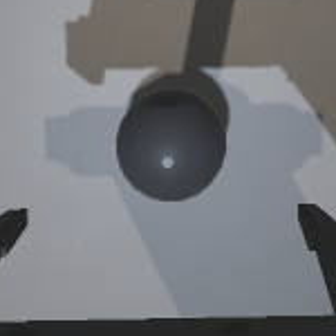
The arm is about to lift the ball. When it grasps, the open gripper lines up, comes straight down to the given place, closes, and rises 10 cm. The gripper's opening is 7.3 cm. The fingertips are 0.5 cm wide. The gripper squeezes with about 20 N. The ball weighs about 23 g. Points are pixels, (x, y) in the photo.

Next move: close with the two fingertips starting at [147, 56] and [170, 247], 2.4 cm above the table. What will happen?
It's held firmly, and lifts cleanly.
